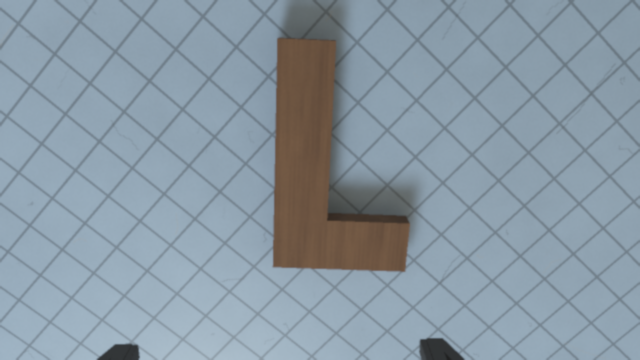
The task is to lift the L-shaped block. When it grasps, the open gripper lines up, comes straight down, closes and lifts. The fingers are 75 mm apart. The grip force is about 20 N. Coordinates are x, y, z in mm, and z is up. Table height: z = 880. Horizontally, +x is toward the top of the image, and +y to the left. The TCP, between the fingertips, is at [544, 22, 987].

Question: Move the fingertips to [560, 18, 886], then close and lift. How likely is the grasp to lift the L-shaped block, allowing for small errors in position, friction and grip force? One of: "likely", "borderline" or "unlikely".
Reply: likely

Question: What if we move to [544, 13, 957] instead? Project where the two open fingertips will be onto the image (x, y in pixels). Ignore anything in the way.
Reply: [198, 294] and [431, 290]

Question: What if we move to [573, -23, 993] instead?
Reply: [309, 260] and [616, 255]
